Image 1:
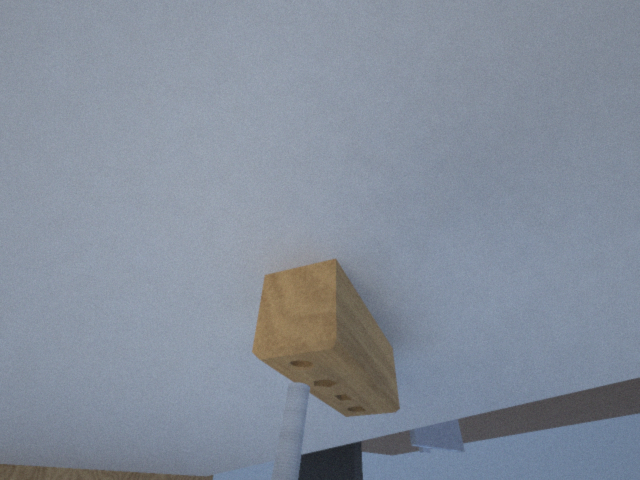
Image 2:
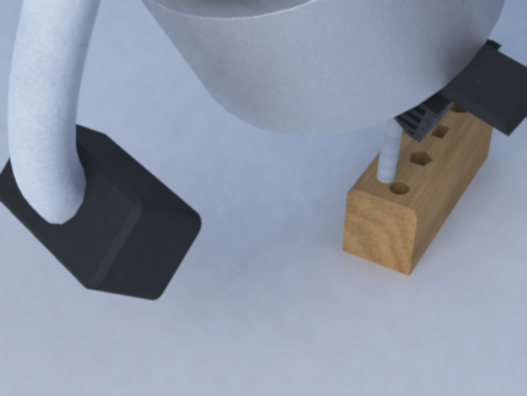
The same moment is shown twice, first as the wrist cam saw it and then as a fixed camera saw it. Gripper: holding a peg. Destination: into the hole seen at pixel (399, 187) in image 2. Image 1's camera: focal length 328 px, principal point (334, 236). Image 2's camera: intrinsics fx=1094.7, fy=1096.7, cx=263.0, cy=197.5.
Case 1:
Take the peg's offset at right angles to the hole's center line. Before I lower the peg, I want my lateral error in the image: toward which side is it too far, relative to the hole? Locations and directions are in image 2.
The left.
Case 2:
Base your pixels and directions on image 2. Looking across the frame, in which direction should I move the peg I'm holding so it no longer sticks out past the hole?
To the right.
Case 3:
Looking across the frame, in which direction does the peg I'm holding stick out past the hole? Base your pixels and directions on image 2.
To the left.
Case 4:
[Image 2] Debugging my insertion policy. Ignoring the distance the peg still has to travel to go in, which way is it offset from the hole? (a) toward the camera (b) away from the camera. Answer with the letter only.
a
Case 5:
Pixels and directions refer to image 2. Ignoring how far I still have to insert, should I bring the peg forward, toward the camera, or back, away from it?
I should bring it back.
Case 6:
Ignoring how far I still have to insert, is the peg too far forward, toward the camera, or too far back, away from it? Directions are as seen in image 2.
It's too far forward.
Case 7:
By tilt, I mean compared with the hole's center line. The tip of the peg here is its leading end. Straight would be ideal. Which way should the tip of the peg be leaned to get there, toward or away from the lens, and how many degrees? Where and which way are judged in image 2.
Toward the lens, 5°
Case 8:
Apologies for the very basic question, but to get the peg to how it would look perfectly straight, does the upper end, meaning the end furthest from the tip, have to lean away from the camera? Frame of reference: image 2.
Yes
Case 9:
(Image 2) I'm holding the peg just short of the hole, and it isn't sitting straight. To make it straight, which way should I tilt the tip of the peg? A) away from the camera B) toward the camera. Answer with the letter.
B
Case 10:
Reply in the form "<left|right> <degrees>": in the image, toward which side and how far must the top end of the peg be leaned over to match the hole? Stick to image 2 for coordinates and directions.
left 2
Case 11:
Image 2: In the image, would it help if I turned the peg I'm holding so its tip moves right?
Yes
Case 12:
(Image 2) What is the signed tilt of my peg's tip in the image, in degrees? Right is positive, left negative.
-2°
